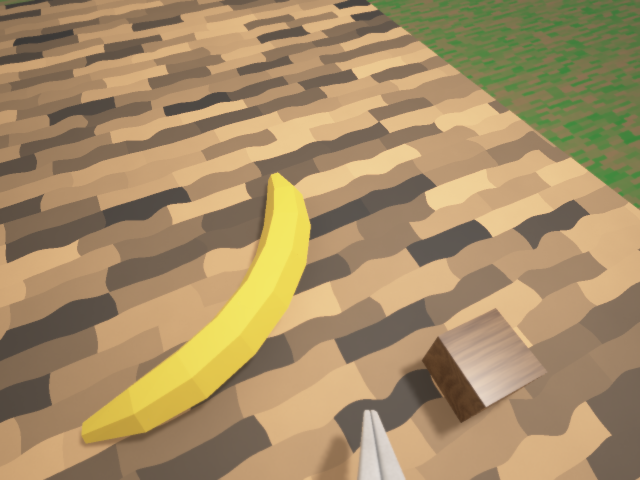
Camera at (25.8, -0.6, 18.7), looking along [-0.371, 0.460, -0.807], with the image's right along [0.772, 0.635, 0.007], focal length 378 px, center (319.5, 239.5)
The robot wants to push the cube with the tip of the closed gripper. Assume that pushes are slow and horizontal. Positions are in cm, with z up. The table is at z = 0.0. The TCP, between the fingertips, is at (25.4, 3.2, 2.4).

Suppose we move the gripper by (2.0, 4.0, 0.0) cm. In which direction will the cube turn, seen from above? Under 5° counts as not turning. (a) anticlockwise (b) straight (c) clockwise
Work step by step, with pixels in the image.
The push goes from (369, 417) to (461, 370).
In the image, it goes mostly right.
The center of mass is at (478, 365). Projected to the push's height, it's at (485, 359).
The push's line passes through the center of mass.
Pushing right, through the center of mass, slides it with almost no turn.
Answer: b
